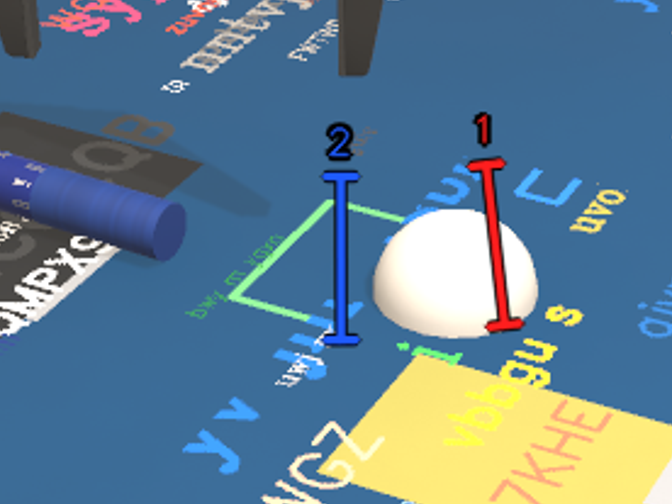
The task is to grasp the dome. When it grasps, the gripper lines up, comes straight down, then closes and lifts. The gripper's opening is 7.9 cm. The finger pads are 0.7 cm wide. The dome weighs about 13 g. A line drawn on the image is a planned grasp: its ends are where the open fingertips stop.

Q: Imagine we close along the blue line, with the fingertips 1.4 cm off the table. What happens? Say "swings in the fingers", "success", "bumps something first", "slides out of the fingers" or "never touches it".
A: never touches it
